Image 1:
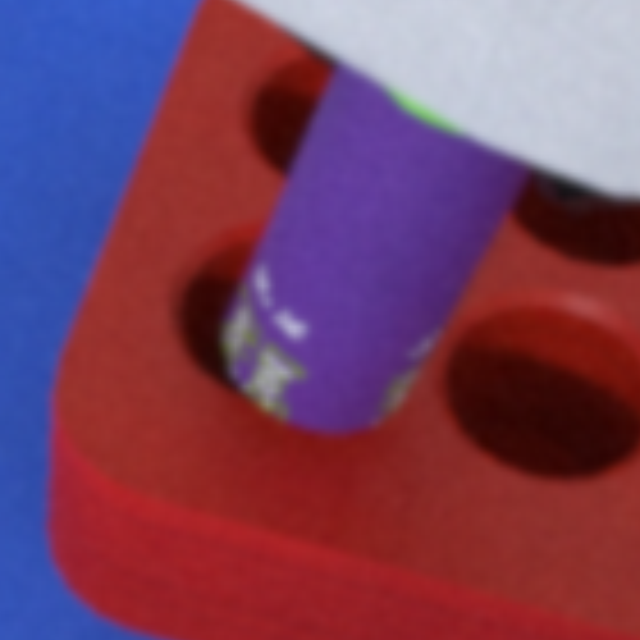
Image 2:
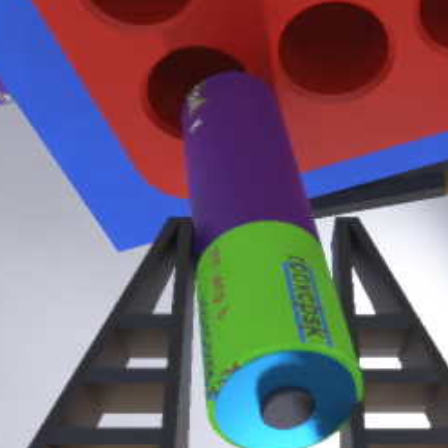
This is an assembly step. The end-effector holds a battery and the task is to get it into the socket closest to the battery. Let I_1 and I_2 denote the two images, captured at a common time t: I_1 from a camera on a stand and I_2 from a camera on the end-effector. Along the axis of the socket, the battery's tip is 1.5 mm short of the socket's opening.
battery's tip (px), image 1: (317,353)
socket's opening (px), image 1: (284,311)
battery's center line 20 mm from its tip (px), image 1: (380,225)
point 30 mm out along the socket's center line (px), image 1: (320,106)
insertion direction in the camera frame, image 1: [-0.03, 0.59, 0.81]
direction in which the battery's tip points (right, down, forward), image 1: [-0.20, 0.57, 0.80]
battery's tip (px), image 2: (230,114)
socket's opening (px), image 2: (199,95)
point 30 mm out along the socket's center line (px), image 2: (186,208)
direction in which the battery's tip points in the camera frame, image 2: [-0.13, -0.46, 0.88]
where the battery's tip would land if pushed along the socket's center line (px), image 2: (231,109)
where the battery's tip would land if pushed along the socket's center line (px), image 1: (315,362)
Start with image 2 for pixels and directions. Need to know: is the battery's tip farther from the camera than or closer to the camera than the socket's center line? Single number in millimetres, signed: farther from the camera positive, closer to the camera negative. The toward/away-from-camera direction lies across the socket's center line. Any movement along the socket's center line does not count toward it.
2.4
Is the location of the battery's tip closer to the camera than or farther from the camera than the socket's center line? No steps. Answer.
farther
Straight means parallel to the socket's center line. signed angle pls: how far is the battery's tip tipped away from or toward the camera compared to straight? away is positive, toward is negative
+7°
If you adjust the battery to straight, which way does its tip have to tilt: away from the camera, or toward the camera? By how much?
Toward the camera, 7 degrees
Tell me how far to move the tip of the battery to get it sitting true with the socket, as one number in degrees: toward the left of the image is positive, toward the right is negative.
-7°
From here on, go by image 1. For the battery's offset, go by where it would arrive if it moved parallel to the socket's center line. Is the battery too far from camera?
No
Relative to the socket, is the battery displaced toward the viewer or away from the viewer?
Toward the viewer
